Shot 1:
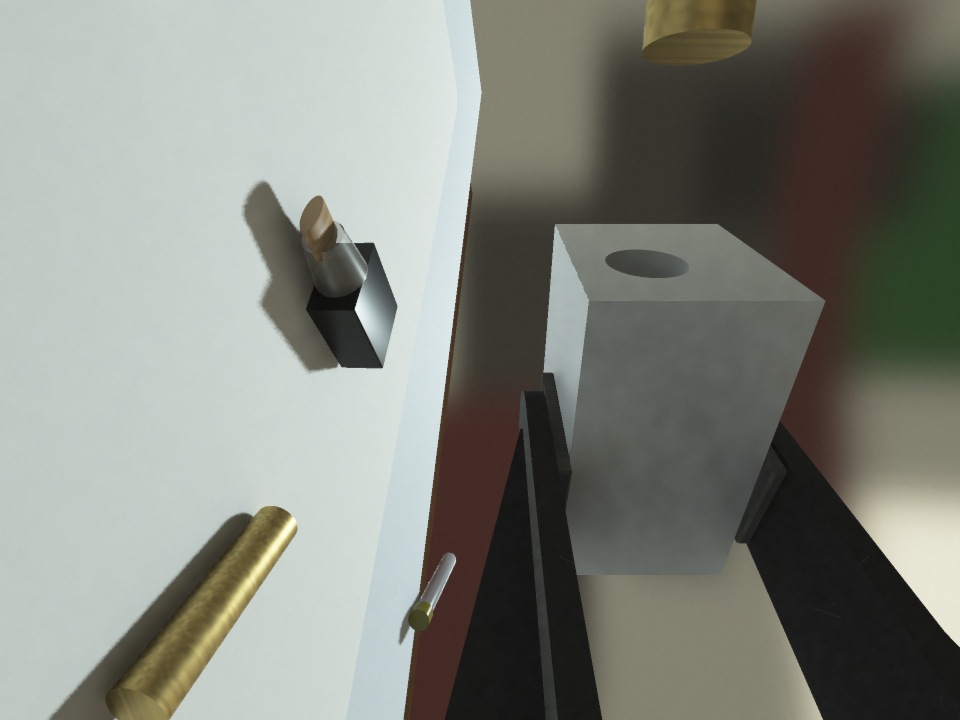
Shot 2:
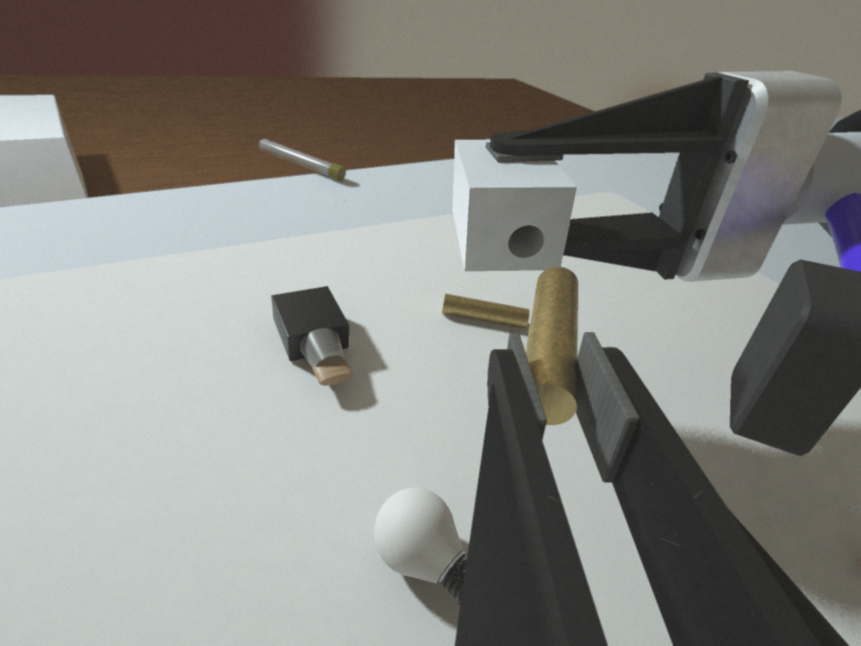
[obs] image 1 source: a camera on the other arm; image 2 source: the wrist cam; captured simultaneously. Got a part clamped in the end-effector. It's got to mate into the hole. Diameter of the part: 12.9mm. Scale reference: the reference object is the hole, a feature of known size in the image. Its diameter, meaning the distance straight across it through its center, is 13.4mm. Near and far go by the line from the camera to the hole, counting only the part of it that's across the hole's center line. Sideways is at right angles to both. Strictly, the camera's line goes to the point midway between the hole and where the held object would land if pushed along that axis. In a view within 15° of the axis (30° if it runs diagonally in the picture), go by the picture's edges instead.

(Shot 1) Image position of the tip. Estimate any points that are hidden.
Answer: (694, 48)

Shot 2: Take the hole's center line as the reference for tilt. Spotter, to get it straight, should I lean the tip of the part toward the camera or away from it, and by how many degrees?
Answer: Toward the camera, 10°

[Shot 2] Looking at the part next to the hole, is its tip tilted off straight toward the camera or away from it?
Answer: Its tip is tilted off away from the camera.

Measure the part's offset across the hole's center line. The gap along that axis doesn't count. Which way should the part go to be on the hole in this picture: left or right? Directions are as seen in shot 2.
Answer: left

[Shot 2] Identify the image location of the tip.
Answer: (557, 284)

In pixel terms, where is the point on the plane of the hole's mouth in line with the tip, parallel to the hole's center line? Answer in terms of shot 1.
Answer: (653, 271)

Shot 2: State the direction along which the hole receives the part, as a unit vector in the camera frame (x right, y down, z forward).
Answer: [-0.04, -0.60, 0.80]

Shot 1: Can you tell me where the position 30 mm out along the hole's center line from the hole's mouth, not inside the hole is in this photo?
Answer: (684, 48)

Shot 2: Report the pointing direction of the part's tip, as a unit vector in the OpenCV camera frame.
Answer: [0.26, -0.56, 0.78]

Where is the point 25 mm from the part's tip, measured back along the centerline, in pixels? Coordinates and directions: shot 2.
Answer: (553, 329)

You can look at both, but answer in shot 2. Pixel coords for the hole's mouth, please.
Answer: (526, 242)

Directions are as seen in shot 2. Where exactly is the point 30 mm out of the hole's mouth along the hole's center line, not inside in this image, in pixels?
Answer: (545, 284)

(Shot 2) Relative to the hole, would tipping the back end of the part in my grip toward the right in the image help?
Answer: Yes

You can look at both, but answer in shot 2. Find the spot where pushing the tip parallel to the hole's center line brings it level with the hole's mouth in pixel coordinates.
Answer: (536, 241)

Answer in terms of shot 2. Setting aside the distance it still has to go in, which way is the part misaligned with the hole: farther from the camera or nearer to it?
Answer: Farther

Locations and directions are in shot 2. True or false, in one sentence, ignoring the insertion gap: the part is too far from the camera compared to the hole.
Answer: True, it is too far from the camera.

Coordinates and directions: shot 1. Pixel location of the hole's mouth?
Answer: (646, 262)
